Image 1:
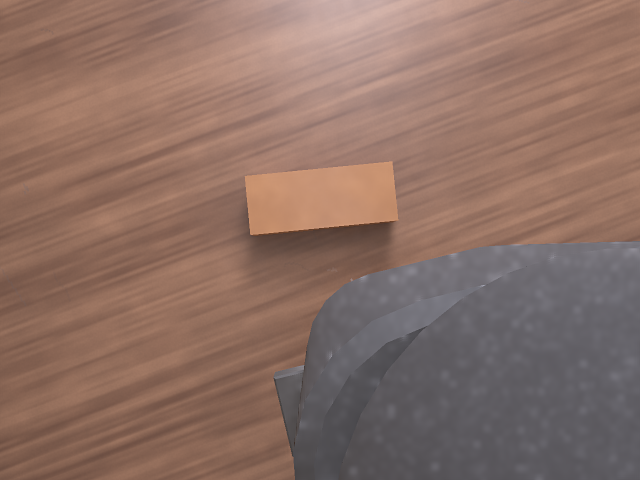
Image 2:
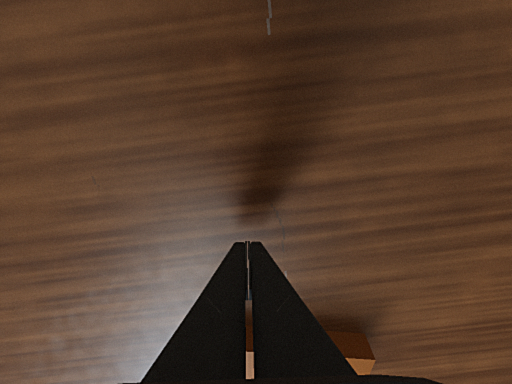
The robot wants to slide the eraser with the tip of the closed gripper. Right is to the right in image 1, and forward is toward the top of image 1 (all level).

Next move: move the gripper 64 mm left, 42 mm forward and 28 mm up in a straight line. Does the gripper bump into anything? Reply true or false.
false
